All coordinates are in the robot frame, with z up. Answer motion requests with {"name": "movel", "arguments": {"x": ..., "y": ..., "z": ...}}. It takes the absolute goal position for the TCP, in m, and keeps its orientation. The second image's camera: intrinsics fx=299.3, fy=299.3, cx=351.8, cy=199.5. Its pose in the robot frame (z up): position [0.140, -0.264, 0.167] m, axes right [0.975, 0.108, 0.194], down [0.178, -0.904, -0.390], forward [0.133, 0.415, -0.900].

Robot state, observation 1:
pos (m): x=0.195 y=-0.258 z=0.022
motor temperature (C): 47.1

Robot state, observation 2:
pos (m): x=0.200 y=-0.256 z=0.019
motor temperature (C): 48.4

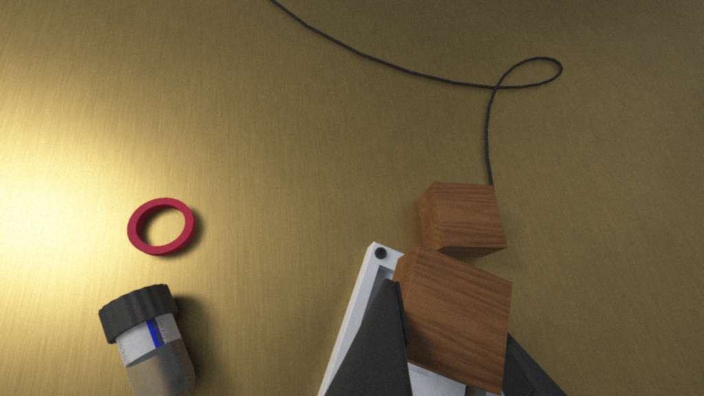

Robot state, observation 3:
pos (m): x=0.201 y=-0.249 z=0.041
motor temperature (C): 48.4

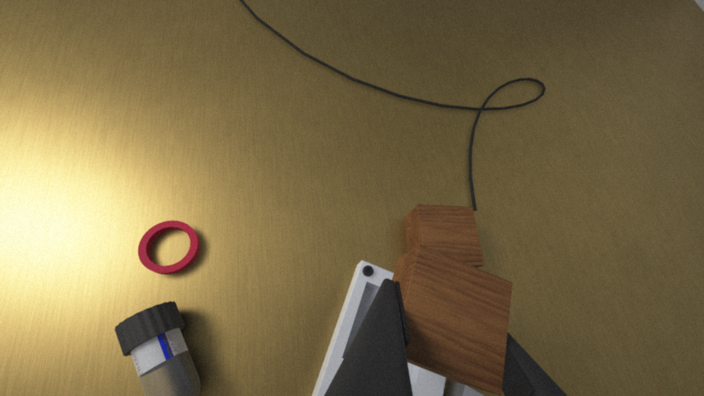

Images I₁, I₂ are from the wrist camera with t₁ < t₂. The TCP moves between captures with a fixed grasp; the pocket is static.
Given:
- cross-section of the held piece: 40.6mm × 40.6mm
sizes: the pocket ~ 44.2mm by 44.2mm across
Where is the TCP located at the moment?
x=0.201 y=-0.249 z=0.041

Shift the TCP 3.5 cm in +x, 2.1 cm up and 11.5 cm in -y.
{"name": "movel", "arguments": {"x": 0.236, "y": -0.364, "z": 0.062}}

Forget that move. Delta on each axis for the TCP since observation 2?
x=0.001 y=0.007 z=0.022
